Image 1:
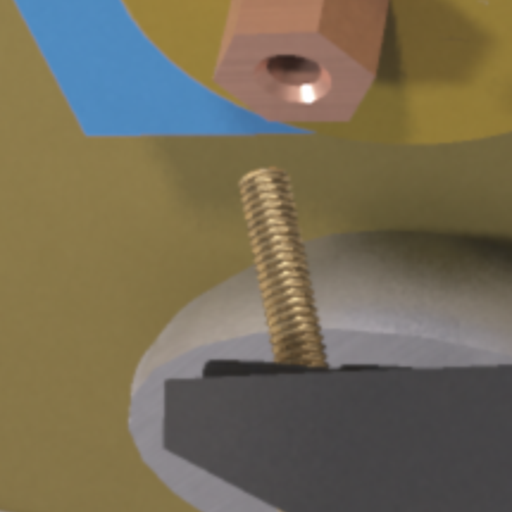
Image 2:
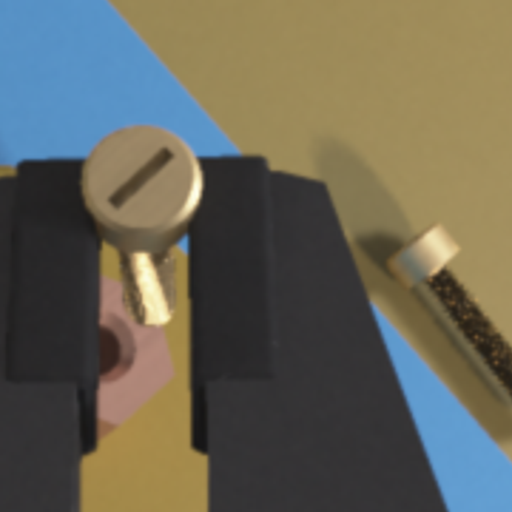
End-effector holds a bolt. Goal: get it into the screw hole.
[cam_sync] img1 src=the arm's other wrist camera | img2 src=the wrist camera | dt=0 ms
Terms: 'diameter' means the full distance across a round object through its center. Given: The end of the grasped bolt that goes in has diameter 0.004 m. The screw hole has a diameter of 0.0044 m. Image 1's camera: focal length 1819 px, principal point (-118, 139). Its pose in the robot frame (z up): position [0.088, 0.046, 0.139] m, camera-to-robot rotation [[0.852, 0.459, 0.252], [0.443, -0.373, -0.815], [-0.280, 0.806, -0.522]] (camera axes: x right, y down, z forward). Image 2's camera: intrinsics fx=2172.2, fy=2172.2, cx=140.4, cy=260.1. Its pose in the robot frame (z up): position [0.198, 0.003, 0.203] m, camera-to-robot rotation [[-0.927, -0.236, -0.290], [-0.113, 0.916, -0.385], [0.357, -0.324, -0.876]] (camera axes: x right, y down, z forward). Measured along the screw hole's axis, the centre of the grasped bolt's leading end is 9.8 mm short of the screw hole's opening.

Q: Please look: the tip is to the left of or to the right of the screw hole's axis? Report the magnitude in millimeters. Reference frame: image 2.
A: 0 mm
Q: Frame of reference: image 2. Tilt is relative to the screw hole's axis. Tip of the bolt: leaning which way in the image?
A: Right
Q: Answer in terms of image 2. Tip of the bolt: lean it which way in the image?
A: Left
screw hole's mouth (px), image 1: (292, 78)
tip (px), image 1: (263, 178)
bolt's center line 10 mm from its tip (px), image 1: (288, 298)
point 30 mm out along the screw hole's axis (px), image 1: (223, 410)
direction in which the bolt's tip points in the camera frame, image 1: [-0.09, -0.89, 0.44]
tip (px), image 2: (149, 302)
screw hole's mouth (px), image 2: (99, 345)
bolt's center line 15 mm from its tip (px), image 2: (145, 234)
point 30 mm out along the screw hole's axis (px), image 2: (253, 214)
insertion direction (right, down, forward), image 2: [-0.36, 0.32, 0.88]
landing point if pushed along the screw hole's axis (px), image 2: (104, 341)
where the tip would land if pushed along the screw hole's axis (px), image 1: (284, 78)
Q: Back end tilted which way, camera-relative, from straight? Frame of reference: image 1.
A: Away from the camera.
